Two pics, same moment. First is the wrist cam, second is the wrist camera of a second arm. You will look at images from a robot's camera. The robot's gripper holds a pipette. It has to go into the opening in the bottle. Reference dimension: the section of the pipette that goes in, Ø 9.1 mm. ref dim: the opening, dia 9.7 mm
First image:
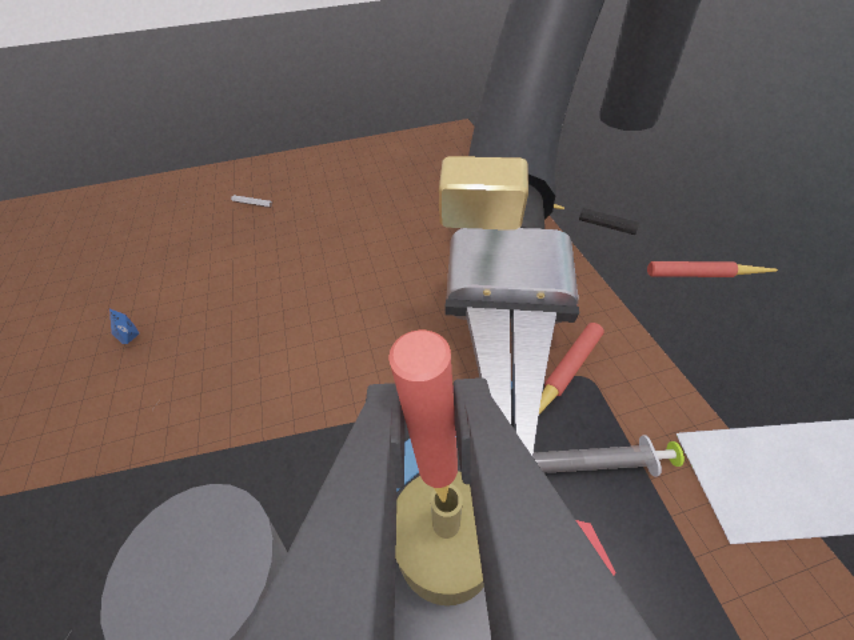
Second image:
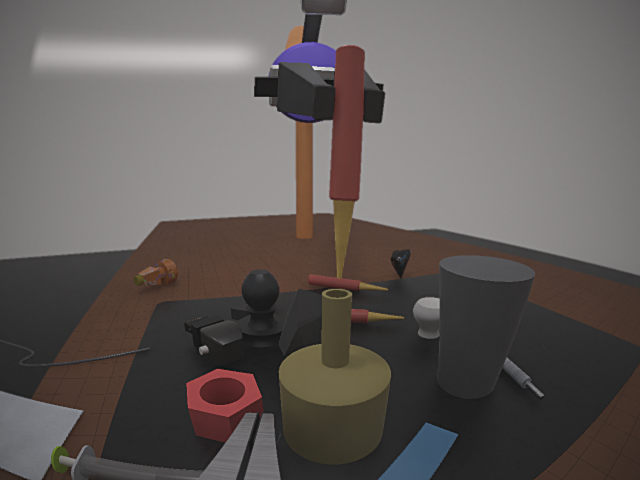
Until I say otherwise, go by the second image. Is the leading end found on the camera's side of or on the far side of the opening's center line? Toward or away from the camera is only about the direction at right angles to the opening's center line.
far side
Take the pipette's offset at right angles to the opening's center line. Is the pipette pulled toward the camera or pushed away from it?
pushed
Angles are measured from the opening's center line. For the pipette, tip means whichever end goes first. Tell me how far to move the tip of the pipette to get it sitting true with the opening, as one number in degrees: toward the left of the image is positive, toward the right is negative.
-3°
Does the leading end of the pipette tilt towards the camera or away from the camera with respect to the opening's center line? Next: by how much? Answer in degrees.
1° towards
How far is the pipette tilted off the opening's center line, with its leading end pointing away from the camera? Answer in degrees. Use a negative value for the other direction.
-1
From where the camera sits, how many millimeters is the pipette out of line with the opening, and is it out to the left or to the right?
1 mm, to the right
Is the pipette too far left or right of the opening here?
right
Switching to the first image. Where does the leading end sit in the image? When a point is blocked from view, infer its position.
(443, 499)
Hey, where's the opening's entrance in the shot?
(446, 499)
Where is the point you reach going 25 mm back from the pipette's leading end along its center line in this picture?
(439, 477)
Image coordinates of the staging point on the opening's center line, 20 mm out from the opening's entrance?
(446, 482)
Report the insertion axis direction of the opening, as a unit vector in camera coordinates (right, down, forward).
[0.04, 0.66, 0.75]
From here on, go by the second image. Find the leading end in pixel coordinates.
(339, 277)
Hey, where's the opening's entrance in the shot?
(336, 293)
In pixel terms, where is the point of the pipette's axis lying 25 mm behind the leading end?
(342, 219)
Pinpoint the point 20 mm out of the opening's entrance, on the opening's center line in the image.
(337, 248)
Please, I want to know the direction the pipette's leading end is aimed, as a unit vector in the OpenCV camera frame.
[-0.05, 0.99, 0.16]
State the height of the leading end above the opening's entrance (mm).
7
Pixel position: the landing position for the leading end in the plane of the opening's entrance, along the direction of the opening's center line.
(339, 292)
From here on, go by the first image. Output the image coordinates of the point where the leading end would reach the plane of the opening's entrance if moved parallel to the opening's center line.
(443, 504)
